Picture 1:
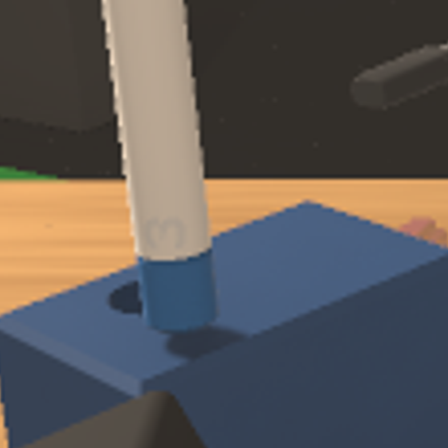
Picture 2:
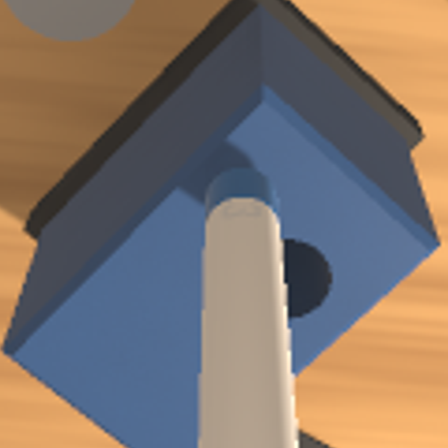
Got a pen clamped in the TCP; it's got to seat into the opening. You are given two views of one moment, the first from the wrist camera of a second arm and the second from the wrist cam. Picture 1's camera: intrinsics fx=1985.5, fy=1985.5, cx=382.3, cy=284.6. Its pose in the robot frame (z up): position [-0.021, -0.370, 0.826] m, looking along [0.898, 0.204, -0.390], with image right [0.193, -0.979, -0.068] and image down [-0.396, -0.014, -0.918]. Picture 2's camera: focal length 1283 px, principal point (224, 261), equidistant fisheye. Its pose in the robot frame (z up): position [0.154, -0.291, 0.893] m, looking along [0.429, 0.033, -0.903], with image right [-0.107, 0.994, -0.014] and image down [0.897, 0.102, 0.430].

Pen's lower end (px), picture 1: (182, 322)
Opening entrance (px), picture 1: (154, 295)
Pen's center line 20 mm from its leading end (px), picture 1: (166, 191)
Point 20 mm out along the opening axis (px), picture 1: (138, 172)
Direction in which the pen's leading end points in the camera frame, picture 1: [0.08, 0.93, 0.35]
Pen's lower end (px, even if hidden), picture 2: (241, 197)
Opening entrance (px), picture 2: (287, 279)
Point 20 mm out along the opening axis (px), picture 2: (291, 340)
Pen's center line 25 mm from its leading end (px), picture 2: (243, 275)
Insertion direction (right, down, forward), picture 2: [0.01, -0.43, 0.90]
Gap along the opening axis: 2 mm
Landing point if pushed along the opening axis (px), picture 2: (241, 192)
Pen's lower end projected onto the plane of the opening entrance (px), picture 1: (184, 335)
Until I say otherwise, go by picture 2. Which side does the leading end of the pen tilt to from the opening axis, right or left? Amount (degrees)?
Left, 1°
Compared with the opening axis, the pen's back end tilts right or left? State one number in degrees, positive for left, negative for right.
-1
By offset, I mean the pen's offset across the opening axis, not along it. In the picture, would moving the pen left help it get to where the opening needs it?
No
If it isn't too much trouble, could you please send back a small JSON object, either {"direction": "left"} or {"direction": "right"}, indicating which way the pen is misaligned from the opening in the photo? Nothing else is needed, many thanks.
{"direction": "left"}
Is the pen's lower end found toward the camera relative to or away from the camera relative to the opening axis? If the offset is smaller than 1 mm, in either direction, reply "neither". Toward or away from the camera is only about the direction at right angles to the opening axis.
Toward
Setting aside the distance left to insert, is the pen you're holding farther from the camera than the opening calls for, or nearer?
Nearer
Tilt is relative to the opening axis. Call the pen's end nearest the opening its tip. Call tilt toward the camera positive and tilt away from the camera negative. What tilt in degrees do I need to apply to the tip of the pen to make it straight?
-2°
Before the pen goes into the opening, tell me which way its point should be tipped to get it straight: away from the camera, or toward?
Away
